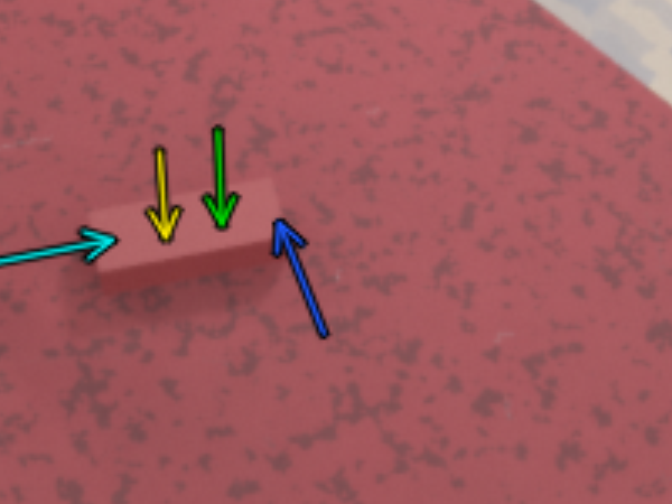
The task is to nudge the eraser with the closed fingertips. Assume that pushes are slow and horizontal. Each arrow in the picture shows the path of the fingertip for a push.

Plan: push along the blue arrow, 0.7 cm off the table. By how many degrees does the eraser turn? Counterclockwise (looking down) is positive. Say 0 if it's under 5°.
22
